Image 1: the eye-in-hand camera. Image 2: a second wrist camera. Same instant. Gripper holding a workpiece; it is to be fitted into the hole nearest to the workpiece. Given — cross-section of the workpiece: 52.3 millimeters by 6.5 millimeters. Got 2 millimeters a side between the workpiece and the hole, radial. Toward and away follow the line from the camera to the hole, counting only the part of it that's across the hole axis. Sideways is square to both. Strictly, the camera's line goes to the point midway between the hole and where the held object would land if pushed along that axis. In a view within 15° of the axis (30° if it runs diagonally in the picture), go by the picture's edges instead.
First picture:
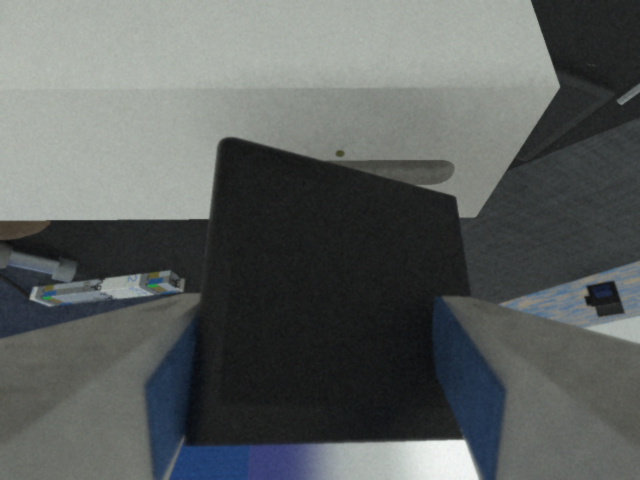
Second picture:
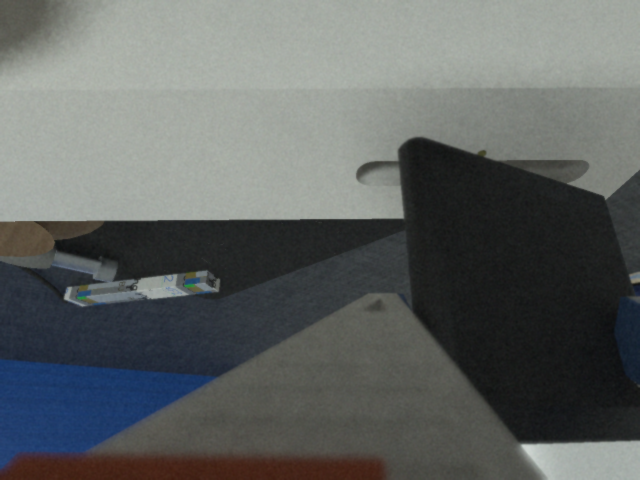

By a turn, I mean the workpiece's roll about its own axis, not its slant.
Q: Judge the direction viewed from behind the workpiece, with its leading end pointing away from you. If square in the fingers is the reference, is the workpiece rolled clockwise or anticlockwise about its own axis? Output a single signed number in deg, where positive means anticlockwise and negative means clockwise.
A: -25
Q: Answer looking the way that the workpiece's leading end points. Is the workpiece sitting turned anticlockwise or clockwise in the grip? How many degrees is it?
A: 25° clockwise
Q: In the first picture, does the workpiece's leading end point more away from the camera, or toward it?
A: away
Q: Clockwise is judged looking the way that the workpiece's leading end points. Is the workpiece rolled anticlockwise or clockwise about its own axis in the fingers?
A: clockwise
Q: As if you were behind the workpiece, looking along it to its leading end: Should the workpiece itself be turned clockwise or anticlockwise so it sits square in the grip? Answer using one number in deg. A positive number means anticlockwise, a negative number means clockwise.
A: 25
